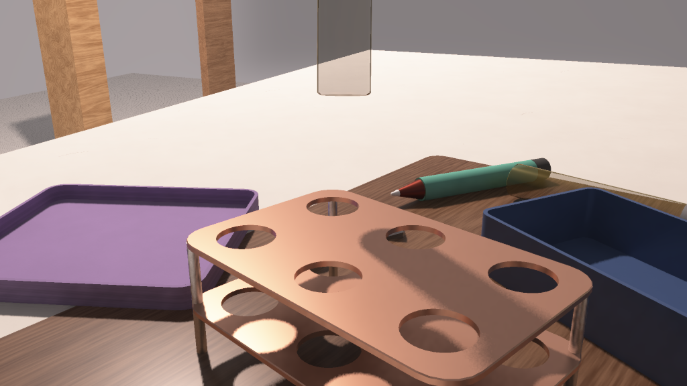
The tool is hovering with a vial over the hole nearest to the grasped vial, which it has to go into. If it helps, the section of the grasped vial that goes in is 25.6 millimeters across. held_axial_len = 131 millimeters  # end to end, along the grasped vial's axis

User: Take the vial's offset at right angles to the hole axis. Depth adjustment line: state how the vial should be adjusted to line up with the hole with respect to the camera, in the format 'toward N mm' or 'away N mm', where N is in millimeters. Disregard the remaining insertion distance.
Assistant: toward 6.3 mm
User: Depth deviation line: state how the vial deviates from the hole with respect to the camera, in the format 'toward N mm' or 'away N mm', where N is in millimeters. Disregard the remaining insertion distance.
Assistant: away 6.3 mm
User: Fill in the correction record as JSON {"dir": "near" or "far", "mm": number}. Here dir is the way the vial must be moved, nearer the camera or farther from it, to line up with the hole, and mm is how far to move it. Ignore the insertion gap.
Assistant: {"dir": "near", "mm": 6.3}
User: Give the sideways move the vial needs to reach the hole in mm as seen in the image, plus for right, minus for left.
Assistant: -5.7 mm
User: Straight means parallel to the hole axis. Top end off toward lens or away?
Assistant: away
